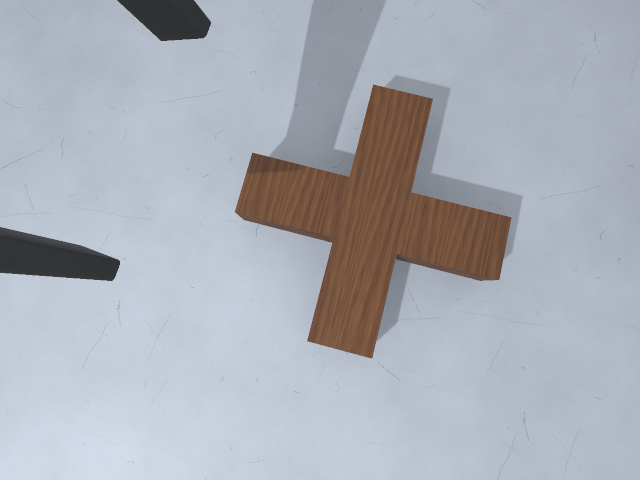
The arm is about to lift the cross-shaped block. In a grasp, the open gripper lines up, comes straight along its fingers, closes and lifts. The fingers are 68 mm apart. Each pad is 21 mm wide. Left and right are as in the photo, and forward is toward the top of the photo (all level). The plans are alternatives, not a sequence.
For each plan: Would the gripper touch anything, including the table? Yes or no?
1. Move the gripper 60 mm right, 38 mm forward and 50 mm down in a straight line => No
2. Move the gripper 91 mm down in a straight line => Yes
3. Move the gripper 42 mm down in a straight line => No
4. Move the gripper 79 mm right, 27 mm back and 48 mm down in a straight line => No
